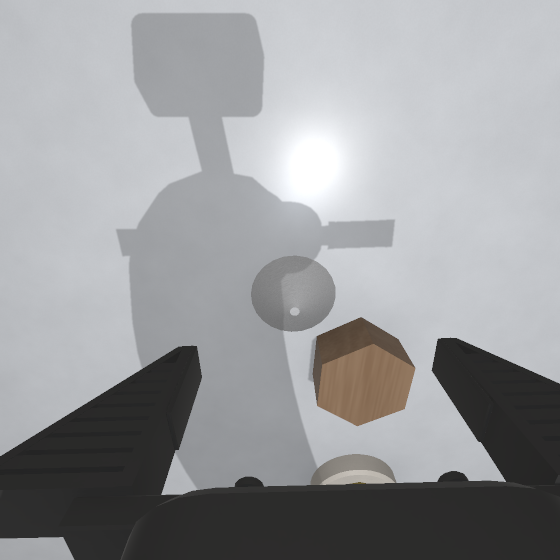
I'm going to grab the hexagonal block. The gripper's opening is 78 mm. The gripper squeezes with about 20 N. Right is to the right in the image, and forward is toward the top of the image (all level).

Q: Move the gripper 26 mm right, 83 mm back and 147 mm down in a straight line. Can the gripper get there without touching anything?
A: No.
